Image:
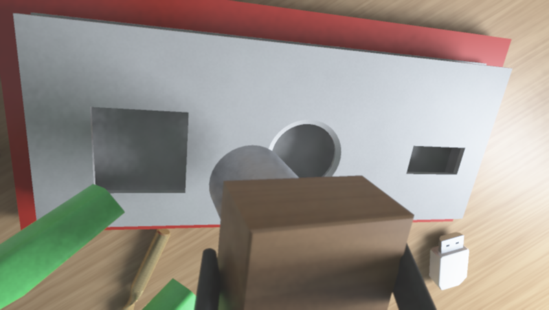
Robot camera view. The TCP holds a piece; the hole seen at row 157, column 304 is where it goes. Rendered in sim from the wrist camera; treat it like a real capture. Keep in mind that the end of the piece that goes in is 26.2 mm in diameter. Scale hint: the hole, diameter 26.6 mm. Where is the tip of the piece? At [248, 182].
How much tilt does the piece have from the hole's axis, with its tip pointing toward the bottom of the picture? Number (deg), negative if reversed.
-1

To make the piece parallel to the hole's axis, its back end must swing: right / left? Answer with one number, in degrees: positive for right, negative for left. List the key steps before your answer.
Tip at [248, 182]
50 mm back along its center line: [314, 282]
If it were straight, that would be at [290, 283]
The difference has a component of 25.1 px right
At about 4.58 px/mm, that's 25.1 / 4.58 = 5.5 mm
Its back end leans asin(5.5 / 50) = 6° that way, so its tip points left
So: -6

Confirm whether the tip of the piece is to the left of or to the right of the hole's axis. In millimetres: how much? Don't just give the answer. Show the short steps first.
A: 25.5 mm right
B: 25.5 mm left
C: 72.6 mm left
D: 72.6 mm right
Tip at [248, 182], hole at [304, 157]
Gap along the axis ≈ 18.3 mm
Pushed straight in, it lands at [239, 161]
Its miss has a component of 65.1 px left
Scale that way ≈ 2.55 px/mm
Offset = 65.1 / 2.55 = 25.5 mm
So: B

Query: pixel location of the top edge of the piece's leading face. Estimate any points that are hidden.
[247, 145]

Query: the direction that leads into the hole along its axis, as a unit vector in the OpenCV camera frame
[-0.24, -0.36, 0.90]

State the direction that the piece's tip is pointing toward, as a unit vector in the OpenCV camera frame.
[-0.34, -0.37, 0.87]
